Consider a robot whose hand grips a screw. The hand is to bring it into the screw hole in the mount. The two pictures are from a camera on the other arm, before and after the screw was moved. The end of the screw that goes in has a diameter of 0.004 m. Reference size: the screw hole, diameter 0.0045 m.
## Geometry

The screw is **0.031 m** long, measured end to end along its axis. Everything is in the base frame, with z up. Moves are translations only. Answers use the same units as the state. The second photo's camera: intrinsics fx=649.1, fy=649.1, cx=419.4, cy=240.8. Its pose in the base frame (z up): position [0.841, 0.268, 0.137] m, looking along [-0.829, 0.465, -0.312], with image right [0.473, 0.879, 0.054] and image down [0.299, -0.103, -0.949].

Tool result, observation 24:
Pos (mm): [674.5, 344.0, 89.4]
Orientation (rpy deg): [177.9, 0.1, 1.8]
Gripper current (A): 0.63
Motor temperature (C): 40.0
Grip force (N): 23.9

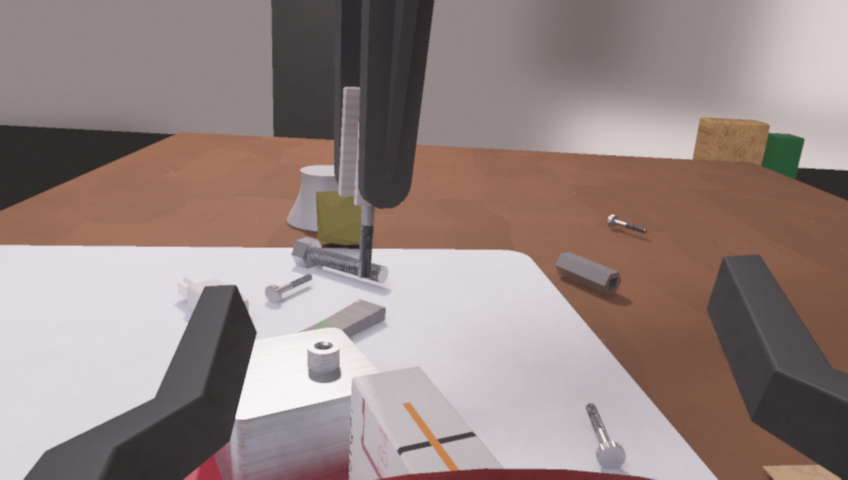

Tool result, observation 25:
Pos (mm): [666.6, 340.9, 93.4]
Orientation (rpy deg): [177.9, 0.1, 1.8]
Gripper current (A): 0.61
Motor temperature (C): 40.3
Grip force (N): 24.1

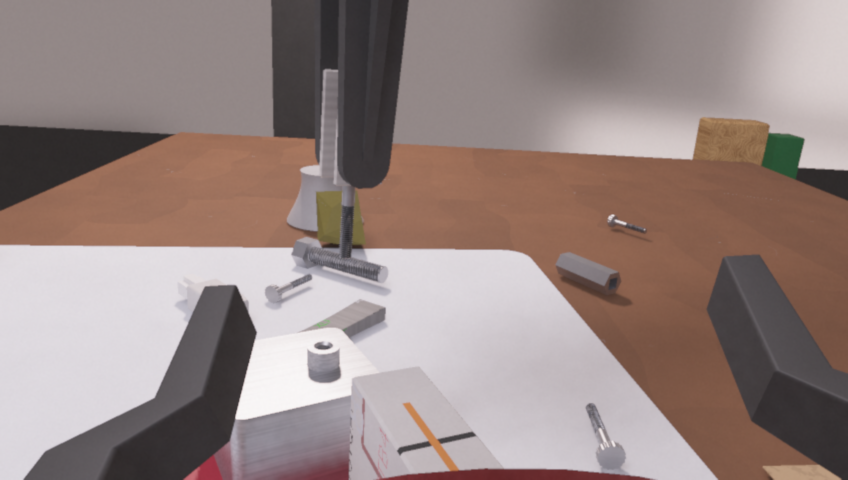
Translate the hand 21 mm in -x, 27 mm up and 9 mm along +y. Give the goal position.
[645.6, 349.9, 120.4]
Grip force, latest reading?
24.1 N
